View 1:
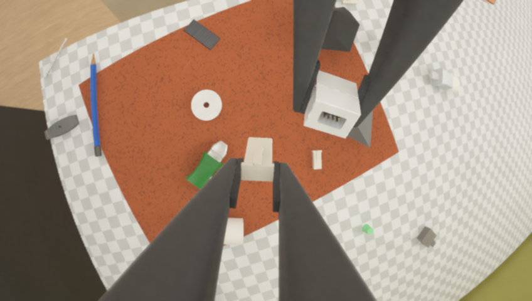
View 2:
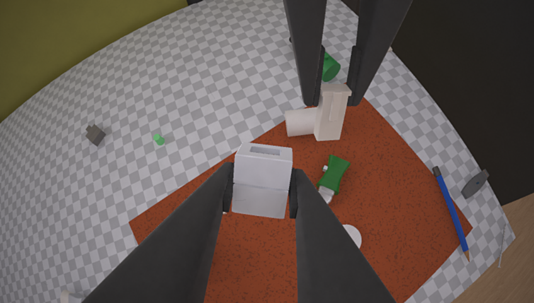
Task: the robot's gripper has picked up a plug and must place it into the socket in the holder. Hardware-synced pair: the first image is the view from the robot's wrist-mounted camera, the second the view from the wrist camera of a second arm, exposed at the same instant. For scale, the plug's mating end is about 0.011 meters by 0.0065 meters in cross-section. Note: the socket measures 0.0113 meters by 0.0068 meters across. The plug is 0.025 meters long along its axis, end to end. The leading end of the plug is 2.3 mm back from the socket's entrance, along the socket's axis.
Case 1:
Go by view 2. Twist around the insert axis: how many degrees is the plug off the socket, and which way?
13°, counterclockwise

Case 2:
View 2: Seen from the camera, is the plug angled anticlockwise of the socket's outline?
Yes
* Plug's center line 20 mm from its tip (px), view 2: [333, 97]

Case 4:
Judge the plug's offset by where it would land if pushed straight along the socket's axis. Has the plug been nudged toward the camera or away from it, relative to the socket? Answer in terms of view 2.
Away from it

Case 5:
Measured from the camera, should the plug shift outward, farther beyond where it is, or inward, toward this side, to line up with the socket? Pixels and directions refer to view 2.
Inward
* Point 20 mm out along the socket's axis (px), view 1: [331, 157]
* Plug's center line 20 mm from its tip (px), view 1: [257, 166]
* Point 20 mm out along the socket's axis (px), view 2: [271, 96]
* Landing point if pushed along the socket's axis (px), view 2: [325, 141]
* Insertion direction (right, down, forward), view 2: [-0.11, 0.95, 0.31]
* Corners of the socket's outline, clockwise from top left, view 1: [322, 110], [347, 119], [340, 129], [316, 122]
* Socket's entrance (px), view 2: [265, 150]
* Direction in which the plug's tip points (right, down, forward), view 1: [0.01, -0.47, 0.88]
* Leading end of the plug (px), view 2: [326, 136]
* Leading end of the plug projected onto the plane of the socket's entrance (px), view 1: [261, 140]
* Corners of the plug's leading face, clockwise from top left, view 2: [313, 132], [335, 131], [339, 140], [316, 141]
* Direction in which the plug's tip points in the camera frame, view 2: [-0.02, 0.78, 0.63]
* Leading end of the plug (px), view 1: [260, 143]
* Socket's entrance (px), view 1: [331, 120]

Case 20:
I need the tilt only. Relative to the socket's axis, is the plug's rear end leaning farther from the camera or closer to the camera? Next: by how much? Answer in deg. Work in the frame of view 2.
Closer, 22 degrees

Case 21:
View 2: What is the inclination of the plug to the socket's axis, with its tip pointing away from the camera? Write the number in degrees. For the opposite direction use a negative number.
22

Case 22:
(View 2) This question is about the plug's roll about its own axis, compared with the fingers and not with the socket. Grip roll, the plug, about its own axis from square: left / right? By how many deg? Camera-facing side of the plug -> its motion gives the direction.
Right, 3 degrees

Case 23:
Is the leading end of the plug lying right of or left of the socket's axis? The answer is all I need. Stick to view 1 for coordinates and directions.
Left

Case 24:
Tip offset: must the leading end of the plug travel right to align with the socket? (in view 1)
Yes
